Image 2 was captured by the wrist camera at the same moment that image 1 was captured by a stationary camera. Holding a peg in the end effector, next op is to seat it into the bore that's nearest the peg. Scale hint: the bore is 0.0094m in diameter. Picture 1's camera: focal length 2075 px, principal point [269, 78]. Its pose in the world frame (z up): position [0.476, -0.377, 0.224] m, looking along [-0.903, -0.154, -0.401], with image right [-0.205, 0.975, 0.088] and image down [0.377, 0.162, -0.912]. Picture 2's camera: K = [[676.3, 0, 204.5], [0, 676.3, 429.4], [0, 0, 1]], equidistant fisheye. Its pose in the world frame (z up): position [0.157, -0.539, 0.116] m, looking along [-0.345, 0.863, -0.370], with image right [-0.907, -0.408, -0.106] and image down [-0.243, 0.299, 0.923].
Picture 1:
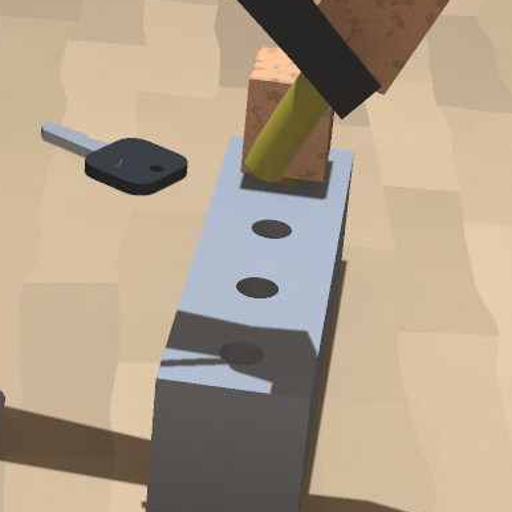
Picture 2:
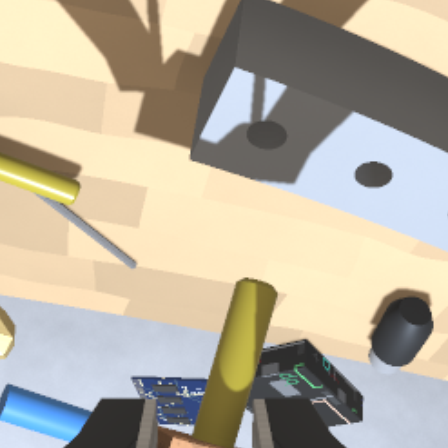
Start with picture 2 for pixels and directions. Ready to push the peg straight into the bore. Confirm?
No. Swing the peg's back end 11° to the right and 23° nearer to the camera, pivoting on its tip. Move the peg 0.7 mm to the left. Then guide it straight in.
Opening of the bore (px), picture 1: [241, 353]
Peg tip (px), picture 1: [260, 171]
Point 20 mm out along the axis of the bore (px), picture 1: [249, 269]
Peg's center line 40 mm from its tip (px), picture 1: [363, 17]
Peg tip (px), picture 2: [258, 283]
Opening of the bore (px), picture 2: [266, 135]
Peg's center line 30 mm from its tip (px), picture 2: [215, 431]
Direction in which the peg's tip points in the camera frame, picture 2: [0.28, -0.96, -0.03]
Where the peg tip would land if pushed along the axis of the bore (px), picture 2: [269, 137]
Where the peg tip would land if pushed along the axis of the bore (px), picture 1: [243, 351]
